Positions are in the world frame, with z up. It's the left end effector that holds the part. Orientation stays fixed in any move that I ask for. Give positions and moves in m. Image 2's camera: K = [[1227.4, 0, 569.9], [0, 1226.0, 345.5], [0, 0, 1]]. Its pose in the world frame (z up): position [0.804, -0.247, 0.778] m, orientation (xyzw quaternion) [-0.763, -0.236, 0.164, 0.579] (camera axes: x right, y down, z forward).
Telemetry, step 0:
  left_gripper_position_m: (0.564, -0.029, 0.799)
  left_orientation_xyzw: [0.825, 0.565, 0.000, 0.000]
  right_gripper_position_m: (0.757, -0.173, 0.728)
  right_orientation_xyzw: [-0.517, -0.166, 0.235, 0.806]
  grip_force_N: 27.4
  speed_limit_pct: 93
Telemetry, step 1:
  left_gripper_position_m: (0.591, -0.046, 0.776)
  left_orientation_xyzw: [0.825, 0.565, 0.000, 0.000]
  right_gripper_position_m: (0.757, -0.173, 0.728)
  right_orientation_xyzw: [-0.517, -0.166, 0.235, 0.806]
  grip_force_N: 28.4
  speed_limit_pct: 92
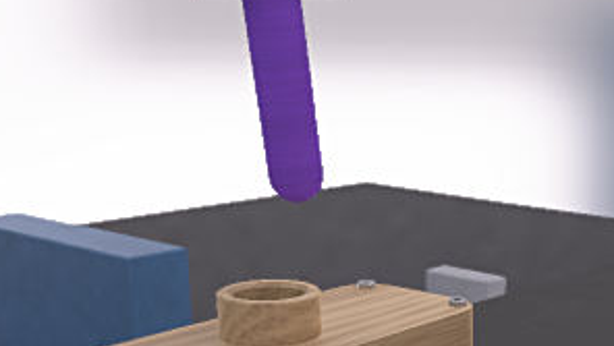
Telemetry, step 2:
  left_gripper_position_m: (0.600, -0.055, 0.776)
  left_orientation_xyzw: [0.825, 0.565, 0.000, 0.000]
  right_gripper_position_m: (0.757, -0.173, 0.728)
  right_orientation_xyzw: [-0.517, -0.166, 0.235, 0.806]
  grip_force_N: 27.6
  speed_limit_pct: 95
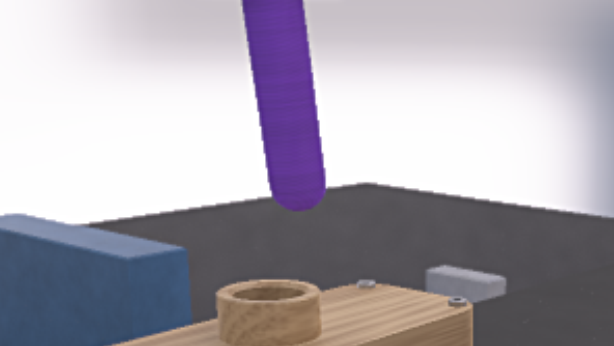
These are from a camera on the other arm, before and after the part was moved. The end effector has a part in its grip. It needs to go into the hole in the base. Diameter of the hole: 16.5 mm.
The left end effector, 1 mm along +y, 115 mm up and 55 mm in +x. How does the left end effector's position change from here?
(0.055, 0.001, 0.115)
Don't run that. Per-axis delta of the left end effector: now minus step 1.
(0.009, -0.009, 0.000)
